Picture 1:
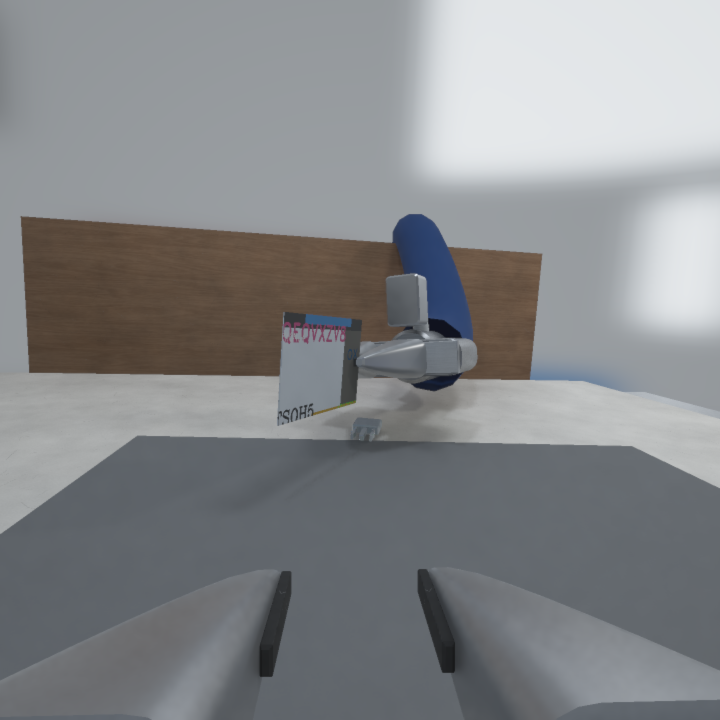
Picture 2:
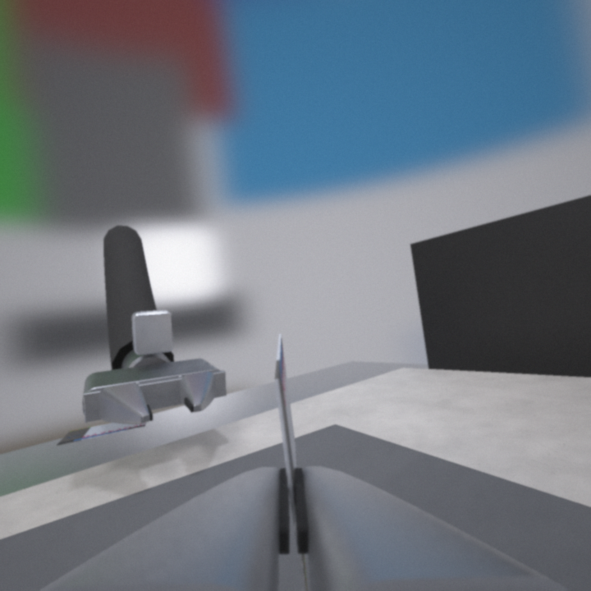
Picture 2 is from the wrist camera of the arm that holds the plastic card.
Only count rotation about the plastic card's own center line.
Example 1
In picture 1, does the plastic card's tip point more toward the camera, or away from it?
toward
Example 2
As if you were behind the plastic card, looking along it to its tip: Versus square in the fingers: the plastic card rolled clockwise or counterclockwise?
counterclockwise
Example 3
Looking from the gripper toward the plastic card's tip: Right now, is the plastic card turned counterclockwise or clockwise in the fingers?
counterclockwise
